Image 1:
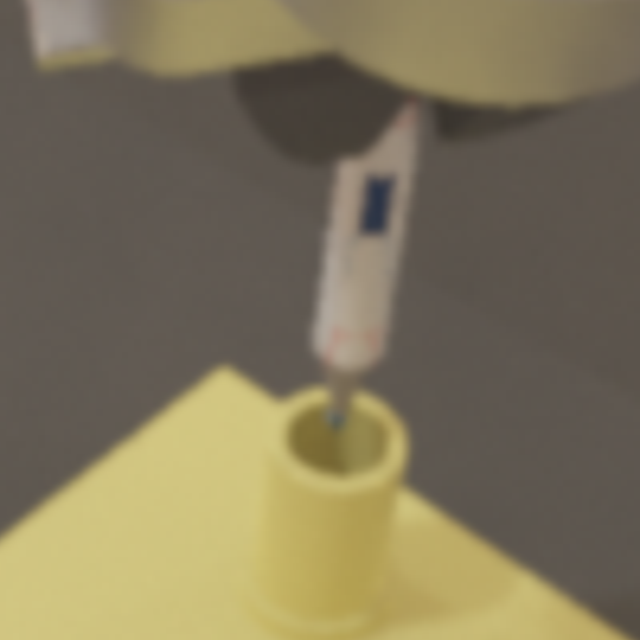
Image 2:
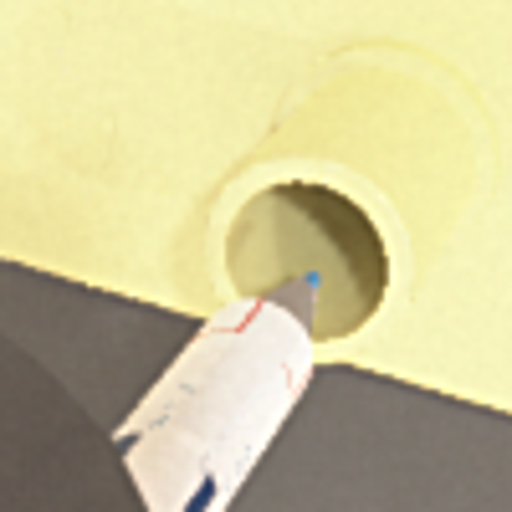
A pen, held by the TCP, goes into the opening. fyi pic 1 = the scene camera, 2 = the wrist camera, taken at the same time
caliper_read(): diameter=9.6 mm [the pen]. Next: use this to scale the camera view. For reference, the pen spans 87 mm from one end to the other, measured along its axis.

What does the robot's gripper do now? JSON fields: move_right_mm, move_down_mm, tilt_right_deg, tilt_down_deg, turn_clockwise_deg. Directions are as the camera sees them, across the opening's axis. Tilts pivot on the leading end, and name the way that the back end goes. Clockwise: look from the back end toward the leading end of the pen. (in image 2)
{"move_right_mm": -0.8, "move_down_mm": -1.1, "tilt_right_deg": 0, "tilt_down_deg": 0, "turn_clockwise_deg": 0}
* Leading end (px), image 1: (336, 431)
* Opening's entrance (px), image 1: (337, 438)
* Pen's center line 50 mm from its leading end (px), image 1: (373, 182)
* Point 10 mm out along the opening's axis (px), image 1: (344, 391)
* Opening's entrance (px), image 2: (306, 263)
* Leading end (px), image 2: (315, 276)
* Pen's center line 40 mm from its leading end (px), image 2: (174, 466)
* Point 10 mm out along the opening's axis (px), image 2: (276, 303)
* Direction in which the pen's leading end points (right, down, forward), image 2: [0.20, -0.50, 0.84]
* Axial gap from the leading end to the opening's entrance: 0.2 mm
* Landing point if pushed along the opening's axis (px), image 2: (315, 275)
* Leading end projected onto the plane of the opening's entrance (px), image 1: (336, 431)
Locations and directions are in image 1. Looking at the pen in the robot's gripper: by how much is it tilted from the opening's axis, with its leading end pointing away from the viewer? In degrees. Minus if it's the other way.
0
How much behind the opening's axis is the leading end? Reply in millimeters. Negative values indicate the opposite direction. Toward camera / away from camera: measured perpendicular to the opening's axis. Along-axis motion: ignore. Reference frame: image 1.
1.3
